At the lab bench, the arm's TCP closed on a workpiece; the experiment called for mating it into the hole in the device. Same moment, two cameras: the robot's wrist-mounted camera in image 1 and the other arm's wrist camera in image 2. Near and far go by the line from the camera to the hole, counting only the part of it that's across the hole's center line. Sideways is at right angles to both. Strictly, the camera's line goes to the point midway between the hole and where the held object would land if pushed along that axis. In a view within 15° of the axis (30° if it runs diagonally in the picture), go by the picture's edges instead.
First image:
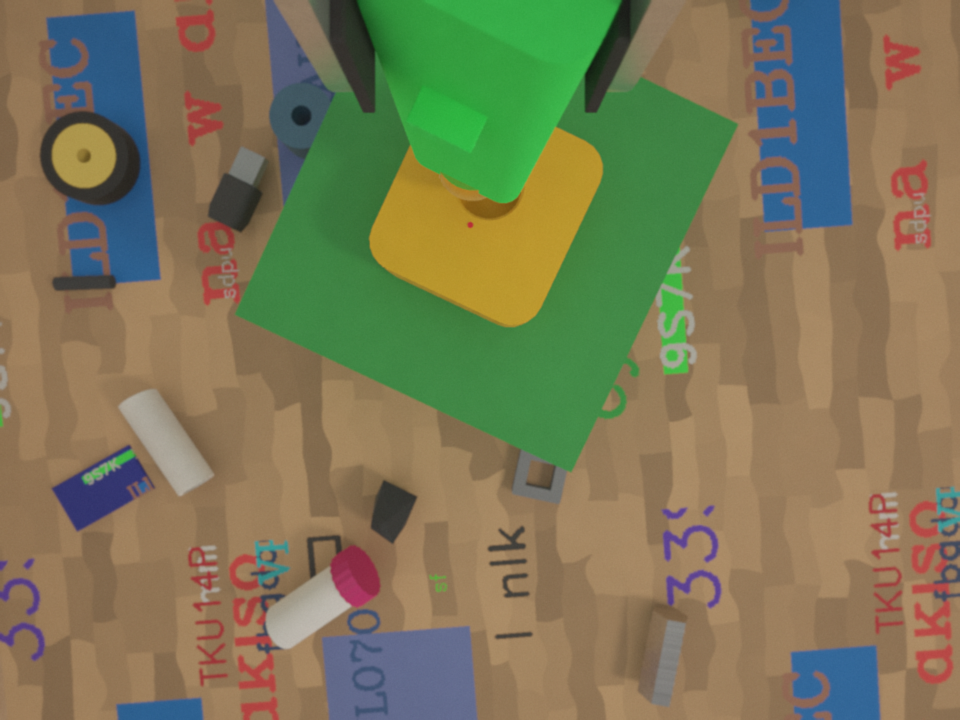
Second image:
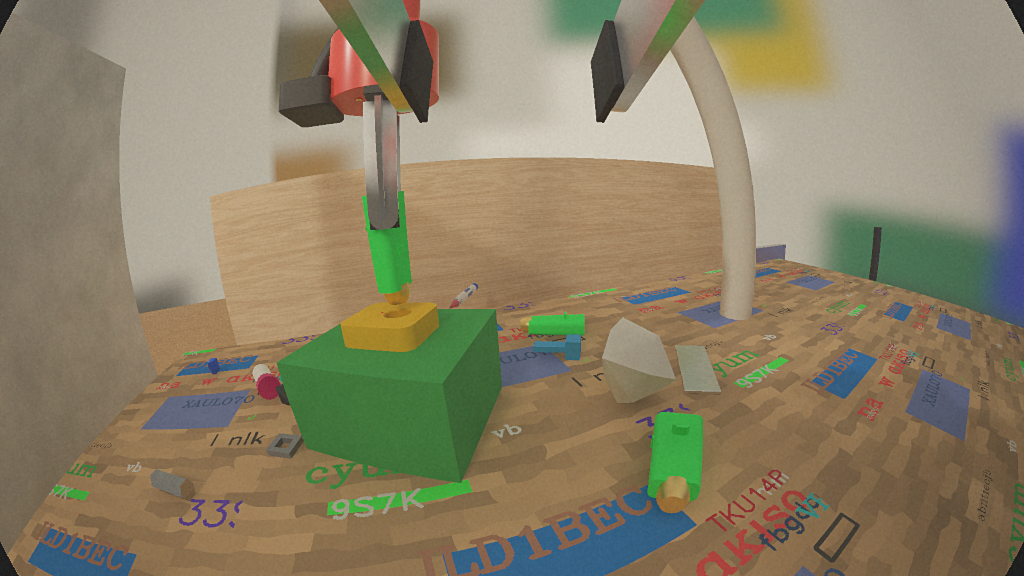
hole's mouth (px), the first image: (489, 184)
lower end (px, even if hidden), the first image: (471, 171)
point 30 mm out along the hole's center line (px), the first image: (491, 145)
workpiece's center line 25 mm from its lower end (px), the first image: (473, 136)
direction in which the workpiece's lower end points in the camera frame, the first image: [-0.03, -0.04, 1.00]
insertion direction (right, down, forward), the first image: [0.00, -0.03, 1.00]
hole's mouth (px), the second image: (397, 313)
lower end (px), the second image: (398, 301)
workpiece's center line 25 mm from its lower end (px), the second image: (393, 270)
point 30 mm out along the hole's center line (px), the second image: (391, 275)
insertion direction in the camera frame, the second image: [0.06, 0.97, 0.25]
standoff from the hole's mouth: 7.7 mm
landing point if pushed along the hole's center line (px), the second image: (399, 310)
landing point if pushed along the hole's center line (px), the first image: (472, 179)
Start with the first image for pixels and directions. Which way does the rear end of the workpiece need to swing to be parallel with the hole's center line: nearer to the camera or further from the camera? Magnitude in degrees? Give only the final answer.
1 deg further
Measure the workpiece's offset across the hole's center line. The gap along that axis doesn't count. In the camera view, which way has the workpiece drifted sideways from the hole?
To the left
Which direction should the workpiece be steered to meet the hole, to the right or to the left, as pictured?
It should be steered to the right.
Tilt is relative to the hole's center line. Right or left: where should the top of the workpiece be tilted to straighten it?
left
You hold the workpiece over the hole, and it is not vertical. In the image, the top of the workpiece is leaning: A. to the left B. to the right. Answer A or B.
B
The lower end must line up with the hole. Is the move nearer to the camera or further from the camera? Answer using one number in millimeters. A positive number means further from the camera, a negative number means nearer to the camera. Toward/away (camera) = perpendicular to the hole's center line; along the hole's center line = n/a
-1.5
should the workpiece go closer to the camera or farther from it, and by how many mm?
closer to the camera, 1.5 mm
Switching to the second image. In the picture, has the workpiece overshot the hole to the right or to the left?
It has overshot to the right.
